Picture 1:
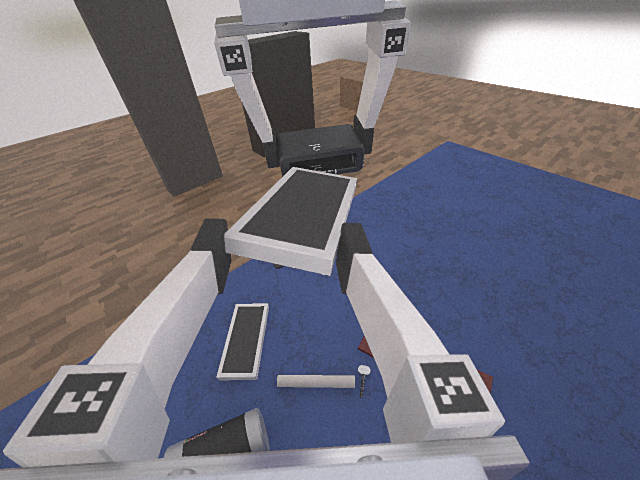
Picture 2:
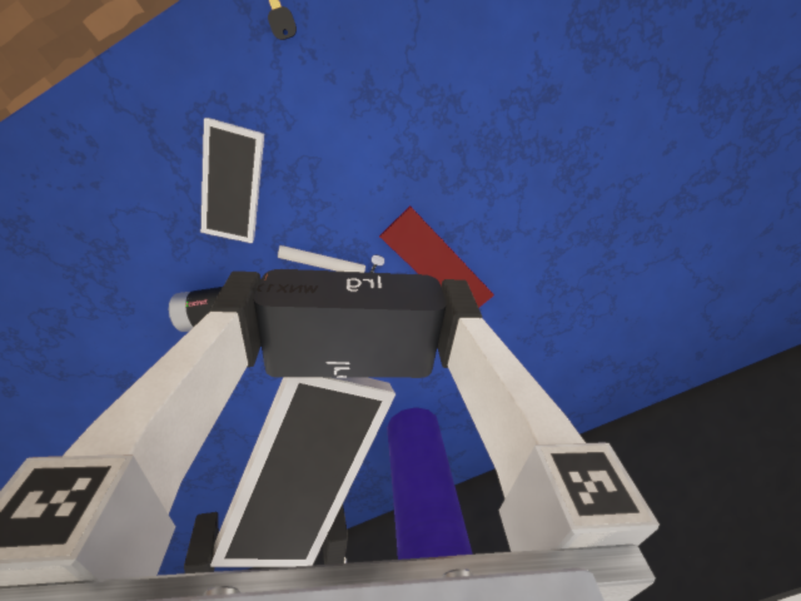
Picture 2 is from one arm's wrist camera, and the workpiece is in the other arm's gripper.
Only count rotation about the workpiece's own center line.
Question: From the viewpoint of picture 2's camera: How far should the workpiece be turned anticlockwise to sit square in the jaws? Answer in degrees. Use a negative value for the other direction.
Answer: -2
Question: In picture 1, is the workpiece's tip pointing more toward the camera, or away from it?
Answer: Away
